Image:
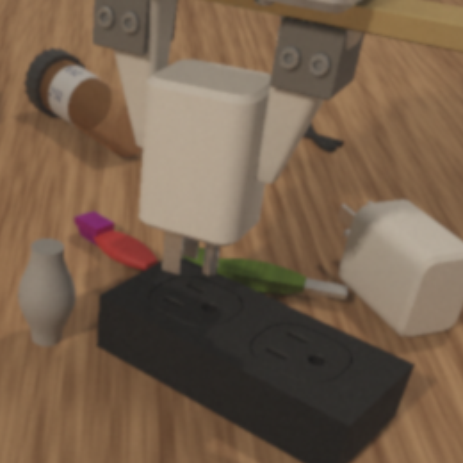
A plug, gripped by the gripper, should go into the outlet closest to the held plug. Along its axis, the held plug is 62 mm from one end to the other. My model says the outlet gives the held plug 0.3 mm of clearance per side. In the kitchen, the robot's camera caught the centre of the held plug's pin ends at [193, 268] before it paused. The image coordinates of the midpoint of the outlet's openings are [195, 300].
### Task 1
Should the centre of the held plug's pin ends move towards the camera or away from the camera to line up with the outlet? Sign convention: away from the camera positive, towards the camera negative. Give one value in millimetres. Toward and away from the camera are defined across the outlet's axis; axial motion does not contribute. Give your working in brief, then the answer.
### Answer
Tip at [193, 268], outlet at [195, 300]
Gap along the axis ≈ 11.5 mm
Pushed straight in, it lands at [189, 297]
Its miss has a component of 1.7 px away from the camera
Scale that way ≈ 1.54 px/mm
Offset = 1.7 / 1.54 = 1.1 mm
=> -1.1
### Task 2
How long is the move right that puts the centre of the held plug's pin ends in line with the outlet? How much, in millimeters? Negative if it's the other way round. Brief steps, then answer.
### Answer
Tip at [193, 268], outlet at [195, 300]
Gap along the axis ≈ 11.5 mm
Pushed straight in, it lands at [189, 297]
Its miss has a component of 6.8 px left
Scale that way ≈ 2.92 px/mm
Offset = 6.8 / 2.92 = 2.3 mm
=> +2.3
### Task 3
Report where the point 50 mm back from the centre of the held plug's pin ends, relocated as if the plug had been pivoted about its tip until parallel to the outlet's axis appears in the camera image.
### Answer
[214, 118]
